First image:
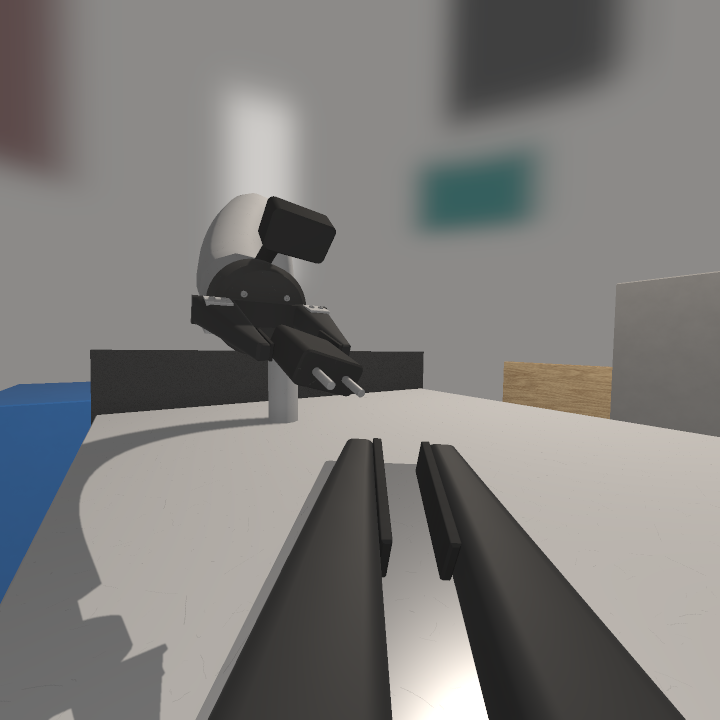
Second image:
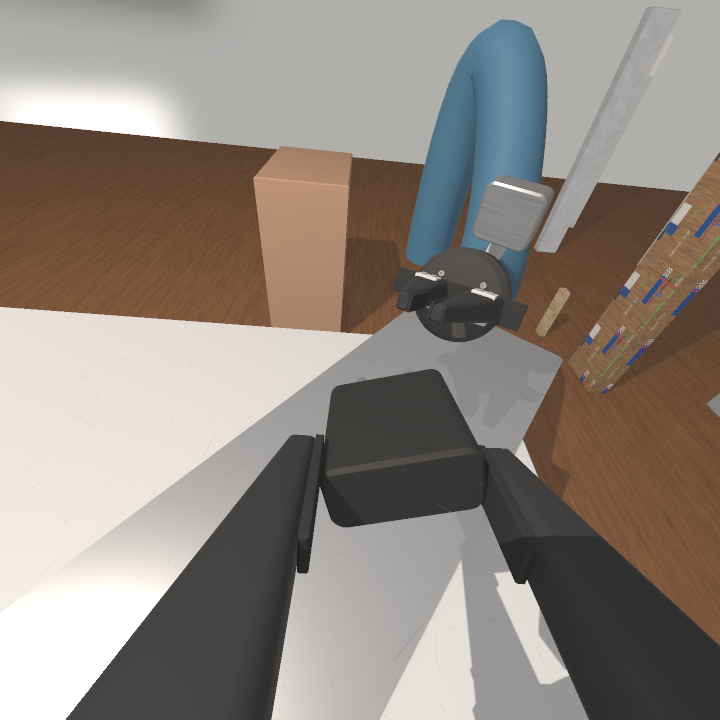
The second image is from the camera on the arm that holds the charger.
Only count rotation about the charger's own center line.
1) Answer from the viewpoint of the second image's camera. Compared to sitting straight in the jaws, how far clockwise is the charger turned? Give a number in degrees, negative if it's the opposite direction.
-16
